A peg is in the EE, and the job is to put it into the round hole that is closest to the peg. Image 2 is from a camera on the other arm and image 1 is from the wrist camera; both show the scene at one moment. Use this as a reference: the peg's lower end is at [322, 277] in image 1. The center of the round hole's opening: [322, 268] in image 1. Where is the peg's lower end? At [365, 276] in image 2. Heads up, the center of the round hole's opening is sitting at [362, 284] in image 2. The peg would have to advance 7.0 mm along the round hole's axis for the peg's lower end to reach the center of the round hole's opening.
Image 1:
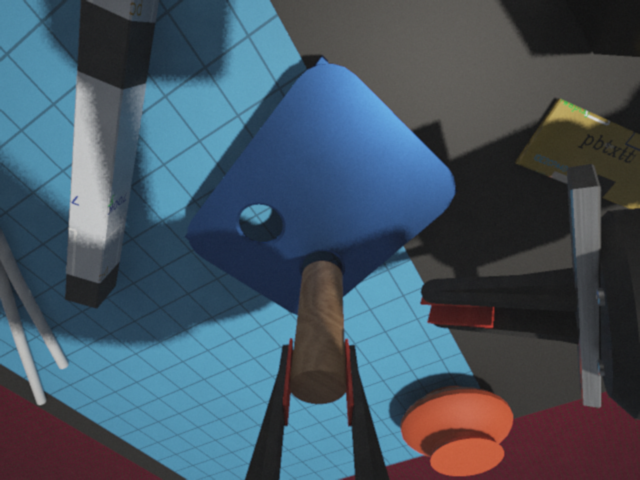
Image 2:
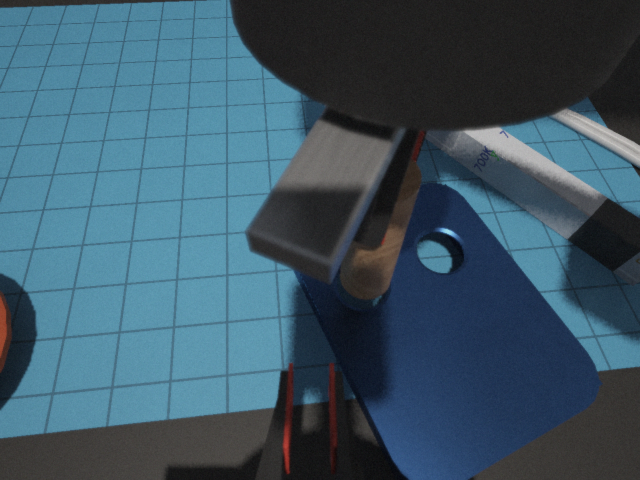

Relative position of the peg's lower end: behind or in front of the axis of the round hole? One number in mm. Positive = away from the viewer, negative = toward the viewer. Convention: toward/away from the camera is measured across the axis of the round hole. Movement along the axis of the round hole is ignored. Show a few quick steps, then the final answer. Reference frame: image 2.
Image 2: tip at [365, 276], round hole at [362, 284]
Image 1: tip at [322, 277], round hole at [322, 268]
Let g be the gap along the axis, d the offset away from image 2's camera, and s the offset to the right in image 2
s ≈ 0.2 mm
In image 2 it looks 3.0 mm out along the axis: 0.44 g + 0.9 d = 3.0
In image 1 it looks 3.9 mm out along the axis: 0.59 g + 0.09 d - 0.8 s = 3.9
Solving: g = 6.9 mm, d = 0.0 mm
So: 0.0
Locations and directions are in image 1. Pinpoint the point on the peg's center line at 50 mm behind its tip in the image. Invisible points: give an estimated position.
[318, 372]
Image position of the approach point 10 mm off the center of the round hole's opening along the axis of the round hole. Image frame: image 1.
[322, 281]
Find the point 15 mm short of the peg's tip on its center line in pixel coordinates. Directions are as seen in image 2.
[369, 255]
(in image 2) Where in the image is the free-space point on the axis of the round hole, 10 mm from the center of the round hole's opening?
[365, 272]
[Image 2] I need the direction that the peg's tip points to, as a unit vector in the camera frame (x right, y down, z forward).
[0.00, 0.56, 0.83]
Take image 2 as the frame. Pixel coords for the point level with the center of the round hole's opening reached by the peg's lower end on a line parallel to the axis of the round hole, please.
[362, 284]
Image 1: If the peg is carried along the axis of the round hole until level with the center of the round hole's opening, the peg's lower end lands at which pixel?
[322, 268]
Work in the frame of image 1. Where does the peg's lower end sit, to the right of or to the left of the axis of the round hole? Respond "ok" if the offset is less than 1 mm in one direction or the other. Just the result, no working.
ok
